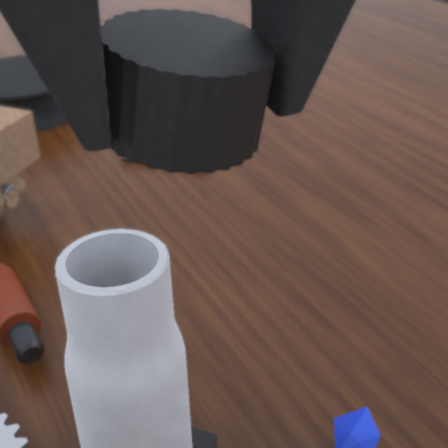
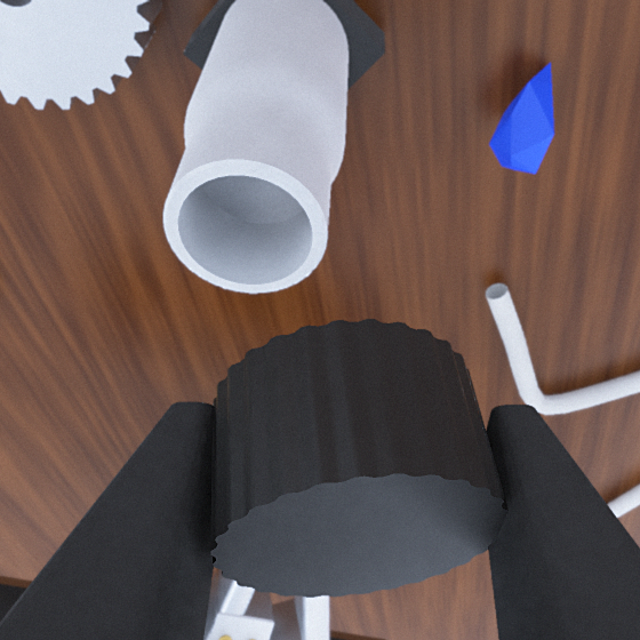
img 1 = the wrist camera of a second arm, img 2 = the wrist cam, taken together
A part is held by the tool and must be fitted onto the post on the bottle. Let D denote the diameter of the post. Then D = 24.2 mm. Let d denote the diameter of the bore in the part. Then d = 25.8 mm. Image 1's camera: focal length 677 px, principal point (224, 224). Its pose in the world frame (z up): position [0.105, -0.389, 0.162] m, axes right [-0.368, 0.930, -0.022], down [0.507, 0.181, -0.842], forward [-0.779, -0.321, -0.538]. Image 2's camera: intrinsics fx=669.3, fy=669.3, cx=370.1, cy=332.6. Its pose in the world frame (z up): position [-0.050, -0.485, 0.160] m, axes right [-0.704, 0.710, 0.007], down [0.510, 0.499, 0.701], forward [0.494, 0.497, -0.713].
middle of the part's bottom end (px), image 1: (178, 130)
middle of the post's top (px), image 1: (112, 258)
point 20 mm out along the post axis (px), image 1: (101, 176)
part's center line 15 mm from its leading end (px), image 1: (186, 56)
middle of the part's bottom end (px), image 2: (344, 402)
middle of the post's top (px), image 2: (245, 233)
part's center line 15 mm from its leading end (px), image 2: (359, 517)
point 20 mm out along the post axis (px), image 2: (226, 327)
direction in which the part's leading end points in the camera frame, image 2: [-0.13, -0.77, 0.62]
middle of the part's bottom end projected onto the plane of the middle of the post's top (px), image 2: (348, 257)
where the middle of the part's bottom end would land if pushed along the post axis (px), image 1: (186, 252)
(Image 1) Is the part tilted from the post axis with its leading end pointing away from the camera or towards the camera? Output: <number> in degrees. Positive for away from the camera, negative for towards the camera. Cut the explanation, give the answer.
4
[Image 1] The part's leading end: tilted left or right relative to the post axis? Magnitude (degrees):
left, 9°
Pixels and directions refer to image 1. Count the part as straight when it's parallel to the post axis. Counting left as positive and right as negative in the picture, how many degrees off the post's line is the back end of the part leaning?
-9°
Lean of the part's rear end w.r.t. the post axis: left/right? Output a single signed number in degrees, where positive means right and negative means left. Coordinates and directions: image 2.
8
